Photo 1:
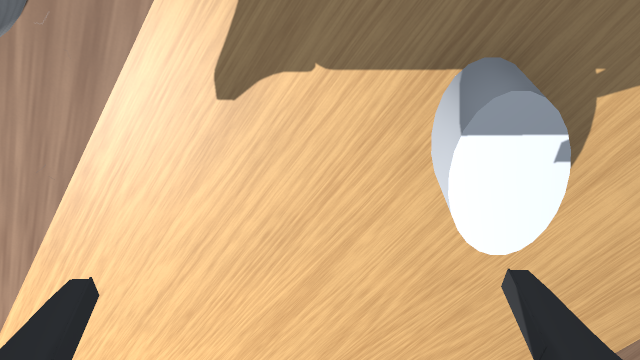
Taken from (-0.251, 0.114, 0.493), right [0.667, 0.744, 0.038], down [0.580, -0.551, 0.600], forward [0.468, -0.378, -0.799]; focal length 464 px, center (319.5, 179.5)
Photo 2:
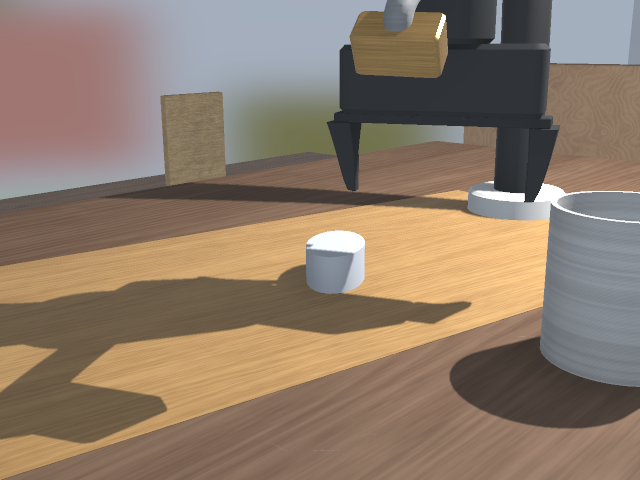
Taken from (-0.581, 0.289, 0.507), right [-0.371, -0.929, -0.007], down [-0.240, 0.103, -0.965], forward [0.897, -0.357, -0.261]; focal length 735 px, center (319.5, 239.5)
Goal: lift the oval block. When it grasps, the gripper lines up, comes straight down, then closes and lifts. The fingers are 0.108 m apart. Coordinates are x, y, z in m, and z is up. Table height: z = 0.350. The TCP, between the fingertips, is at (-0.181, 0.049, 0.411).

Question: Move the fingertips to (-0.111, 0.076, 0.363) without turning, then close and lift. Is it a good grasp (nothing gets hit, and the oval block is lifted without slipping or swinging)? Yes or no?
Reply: No

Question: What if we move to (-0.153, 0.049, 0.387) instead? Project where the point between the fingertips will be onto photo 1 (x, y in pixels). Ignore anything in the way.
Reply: (359, 265)

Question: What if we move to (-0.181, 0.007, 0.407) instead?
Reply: (203, 335)

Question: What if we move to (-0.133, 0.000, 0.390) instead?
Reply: (296, 357)

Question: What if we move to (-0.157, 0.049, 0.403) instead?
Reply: (357, 298)
